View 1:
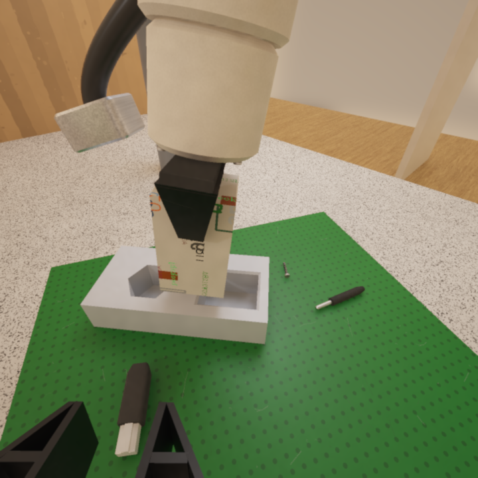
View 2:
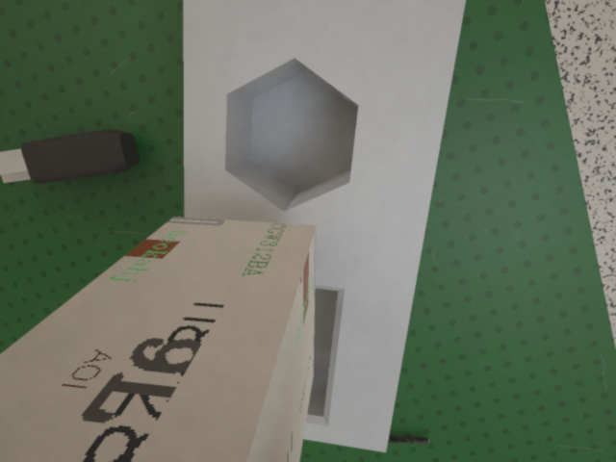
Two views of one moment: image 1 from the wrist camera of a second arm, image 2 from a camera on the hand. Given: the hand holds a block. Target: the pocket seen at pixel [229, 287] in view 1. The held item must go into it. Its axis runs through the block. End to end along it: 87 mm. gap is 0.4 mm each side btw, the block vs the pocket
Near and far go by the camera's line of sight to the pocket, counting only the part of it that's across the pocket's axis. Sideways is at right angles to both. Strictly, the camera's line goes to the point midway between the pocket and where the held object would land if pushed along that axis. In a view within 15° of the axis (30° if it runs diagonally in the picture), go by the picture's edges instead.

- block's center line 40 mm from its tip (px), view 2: [193, 414]
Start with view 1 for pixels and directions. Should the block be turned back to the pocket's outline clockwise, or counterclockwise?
clockwise
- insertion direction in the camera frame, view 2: [0.12, -0.27, 0.96]
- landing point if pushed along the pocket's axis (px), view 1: [198, 289]
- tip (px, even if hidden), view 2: [248, 300]
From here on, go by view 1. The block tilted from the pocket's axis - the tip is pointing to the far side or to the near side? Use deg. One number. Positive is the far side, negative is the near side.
2
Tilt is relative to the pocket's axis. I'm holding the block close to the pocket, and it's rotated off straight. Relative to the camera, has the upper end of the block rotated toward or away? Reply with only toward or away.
toward
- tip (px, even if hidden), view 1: [196, 276]
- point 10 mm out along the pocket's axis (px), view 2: [267, 370]
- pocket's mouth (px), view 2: [274, 352]
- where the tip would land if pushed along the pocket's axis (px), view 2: [262, 277]
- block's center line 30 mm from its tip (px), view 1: [196, 250]
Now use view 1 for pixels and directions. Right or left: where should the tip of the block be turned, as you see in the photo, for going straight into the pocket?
right
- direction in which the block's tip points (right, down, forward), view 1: [-0.12, 0.76, 0.64]
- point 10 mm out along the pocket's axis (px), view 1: [229, 279]
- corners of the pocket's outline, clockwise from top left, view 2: [221, 278], [337, 293], [323, 420], [218, 404]
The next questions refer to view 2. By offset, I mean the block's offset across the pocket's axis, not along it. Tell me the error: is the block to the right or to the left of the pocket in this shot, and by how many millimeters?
To the left, 14 millimeters
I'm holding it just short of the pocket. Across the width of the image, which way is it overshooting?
To the left.
